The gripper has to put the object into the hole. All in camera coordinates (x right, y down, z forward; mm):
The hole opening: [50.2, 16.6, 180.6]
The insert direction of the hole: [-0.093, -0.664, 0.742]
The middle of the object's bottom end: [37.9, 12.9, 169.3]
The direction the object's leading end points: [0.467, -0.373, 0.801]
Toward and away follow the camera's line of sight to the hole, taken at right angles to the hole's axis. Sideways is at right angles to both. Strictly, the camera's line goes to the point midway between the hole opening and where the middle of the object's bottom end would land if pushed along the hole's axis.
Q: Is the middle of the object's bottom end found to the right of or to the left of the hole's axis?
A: Left

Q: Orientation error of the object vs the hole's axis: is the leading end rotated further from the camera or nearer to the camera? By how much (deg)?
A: Further, 29 deg

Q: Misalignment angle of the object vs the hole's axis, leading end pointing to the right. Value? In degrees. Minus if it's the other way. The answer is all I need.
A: 23

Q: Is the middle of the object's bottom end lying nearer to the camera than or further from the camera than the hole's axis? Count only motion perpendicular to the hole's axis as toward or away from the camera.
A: Nearer
